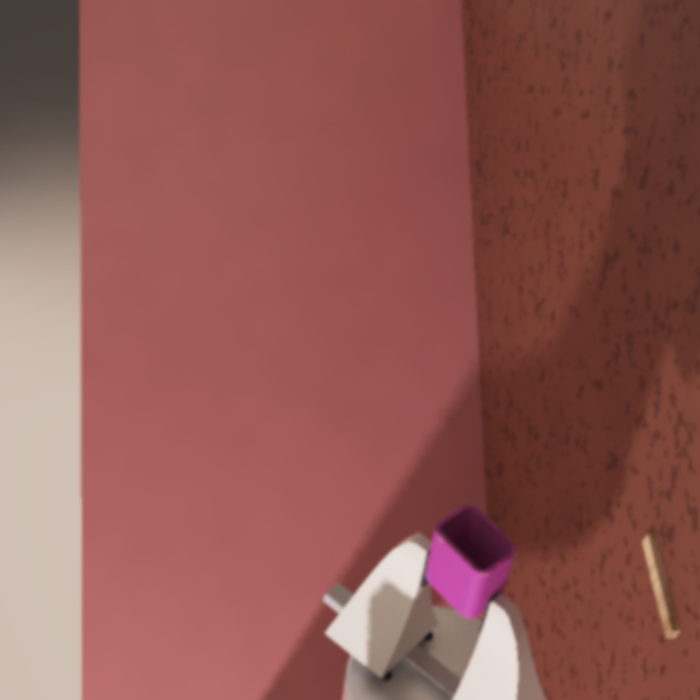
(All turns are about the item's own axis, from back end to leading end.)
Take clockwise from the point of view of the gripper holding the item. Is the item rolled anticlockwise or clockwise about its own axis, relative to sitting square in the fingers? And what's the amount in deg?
8° anticlockwise

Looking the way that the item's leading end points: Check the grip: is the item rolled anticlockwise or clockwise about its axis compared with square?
anticlockwise

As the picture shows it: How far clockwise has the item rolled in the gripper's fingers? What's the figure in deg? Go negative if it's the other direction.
8

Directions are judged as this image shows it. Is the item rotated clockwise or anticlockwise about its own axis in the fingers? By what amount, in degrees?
8° clockwise
